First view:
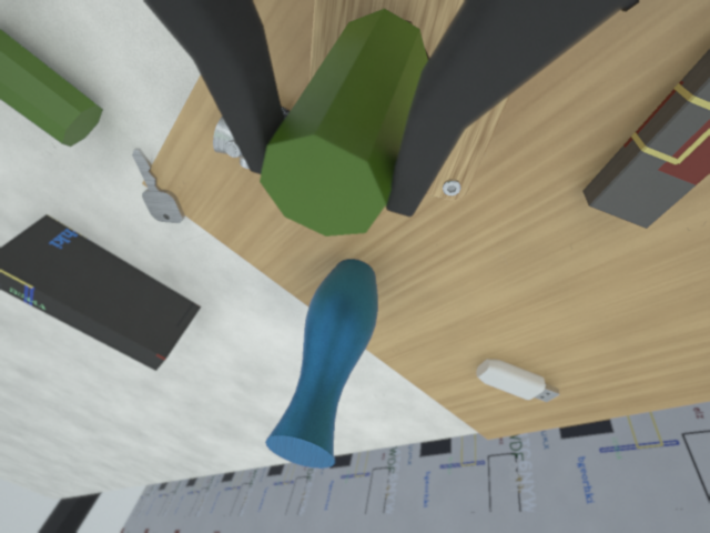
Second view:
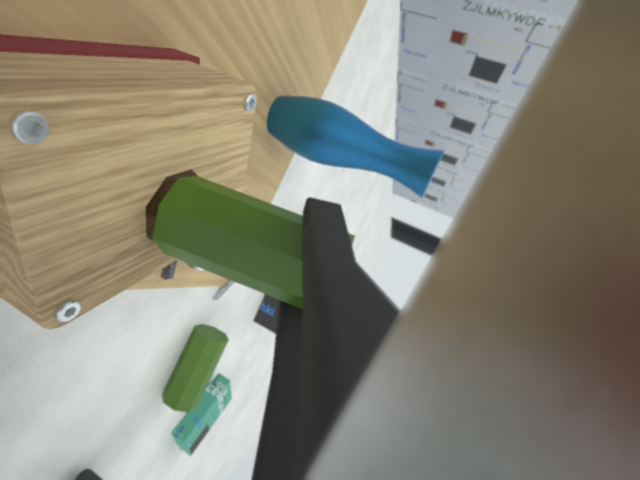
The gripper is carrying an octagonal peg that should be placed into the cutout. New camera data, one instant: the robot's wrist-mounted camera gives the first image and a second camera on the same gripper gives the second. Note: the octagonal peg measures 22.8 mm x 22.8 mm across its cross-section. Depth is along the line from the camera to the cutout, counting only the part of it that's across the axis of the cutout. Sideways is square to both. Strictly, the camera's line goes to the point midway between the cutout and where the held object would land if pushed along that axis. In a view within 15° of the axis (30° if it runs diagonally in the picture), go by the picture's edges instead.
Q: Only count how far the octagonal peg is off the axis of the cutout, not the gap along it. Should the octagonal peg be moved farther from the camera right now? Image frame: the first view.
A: Yes

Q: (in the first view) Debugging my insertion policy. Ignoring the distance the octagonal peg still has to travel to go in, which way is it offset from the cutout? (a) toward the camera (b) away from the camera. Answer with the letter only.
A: a

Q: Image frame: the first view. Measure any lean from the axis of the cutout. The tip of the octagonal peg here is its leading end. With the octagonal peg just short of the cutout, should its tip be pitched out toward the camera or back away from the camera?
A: Back away from the camera

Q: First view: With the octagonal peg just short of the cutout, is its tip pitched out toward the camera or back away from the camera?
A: Out toward the camera
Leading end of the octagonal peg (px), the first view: (382, 62)
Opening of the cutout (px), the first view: (382, 67)
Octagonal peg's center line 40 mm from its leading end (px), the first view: (336, 159)
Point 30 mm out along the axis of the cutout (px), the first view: (358, 109)
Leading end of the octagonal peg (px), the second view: (180, 214)
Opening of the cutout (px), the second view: (178, 208)
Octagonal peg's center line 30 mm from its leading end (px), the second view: (274, 250)
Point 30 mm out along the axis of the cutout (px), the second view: (262, 251)
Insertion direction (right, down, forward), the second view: [-0.87, -0.42, 0.26]
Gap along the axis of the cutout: 2.4 mm
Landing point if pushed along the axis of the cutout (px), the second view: (173, 210)
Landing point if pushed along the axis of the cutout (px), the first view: (383, 60)

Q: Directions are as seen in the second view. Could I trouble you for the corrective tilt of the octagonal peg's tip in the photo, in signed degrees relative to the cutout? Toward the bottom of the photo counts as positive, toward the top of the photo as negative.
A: -6°

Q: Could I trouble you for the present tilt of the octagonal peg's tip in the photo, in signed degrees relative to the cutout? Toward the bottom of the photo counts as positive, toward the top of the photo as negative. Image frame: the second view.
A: +6°
